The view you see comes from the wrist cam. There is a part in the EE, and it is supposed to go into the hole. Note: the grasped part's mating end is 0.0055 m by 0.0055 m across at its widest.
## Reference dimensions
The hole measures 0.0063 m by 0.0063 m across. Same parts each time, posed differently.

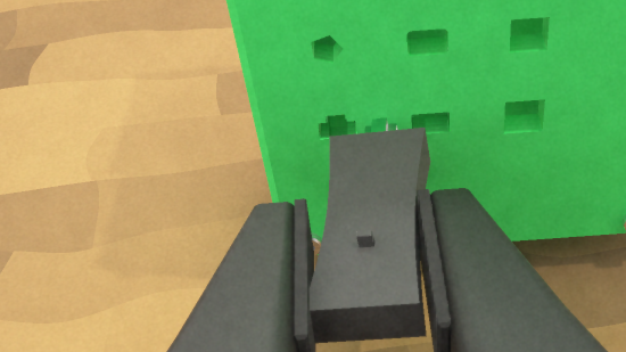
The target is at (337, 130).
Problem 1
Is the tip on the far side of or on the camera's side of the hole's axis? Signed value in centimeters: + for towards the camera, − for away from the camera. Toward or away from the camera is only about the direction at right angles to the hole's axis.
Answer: 0.0

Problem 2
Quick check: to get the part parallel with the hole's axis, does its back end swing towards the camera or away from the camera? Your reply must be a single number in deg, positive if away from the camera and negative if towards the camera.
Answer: -1

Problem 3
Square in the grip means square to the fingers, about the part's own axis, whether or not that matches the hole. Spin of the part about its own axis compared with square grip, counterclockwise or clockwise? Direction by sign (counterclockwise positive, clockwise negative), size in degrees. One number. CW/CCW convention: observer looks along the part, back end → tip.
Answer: 7

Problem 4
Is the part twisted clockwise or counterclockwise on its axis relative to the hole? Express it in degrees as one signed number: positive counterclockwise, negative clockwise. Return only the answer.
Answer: 6
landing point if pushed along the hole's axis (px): (382, 128)

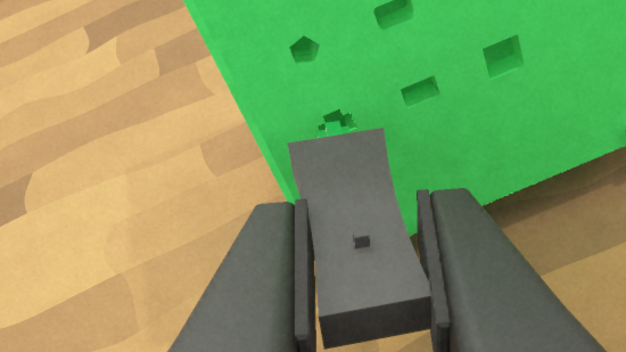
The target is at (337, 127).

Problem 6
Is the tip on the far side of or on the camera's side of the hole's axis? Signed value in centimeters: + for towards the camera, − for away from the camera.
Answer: 0.2

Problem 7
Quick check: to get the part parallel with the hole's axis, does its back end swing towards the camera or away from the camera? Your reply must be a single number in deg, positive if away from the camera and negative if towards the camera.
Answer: -5

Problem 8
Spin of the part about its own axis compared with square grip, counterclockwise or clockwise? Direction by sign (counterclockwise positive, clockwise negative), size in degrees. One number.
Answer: 1

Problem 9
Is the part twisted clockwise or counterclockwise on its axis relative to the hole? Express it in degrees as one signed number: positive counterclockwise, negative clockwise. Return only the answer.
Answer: -13
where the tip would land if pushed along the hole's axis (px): (327, 119)

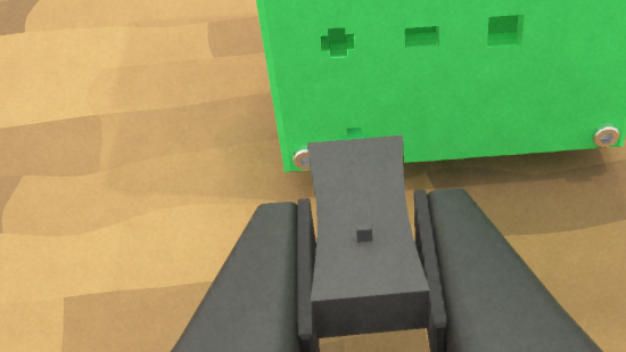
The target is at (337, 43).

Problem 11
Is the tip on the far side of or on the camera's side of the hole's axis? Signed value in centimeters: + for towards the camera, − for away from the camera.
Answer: -0.4

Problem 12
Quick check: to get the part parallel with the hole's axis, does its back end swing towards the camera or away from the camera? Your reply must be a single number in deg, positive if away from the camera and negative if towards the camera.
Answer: 4

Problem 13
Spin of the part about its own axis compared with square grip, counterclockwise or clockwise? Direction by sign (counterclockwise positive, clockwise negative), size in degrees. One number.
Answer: 0

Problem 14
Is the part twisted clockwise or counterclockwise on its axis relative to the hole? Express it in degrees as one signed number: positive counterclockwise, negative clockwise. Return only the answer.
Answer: 0
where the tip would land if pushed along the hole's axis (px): (348, 61)
